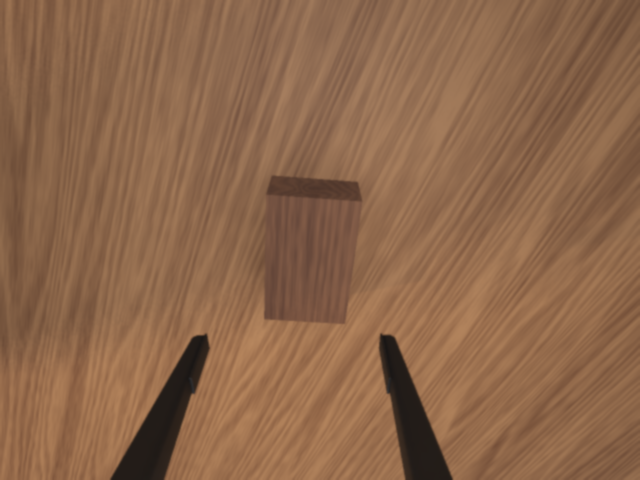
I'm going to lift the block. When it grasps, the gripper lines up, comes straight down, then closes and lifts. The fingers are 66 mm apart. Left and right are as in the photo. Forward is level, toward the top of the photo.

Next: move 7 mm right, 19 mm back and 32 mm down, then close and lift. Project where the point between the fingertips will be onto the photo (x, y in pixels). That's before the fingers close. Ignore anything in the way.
[313, 324]

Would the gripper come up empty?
Yes

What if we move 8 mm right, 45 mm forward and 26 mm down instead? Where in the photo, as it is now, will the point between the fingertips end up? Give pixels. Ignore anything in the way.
[314, 206]

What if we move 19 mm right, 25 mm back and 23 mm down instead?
[338, 346]

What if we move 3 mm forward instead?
[293, 333]

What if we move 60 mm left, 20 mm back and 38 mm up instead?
[105, 469]

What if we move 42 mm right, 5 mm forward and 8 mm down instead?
[400, 317]

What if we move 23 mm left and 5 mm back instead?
[236, 351]

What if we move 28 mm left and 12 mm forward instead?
[216, 316]
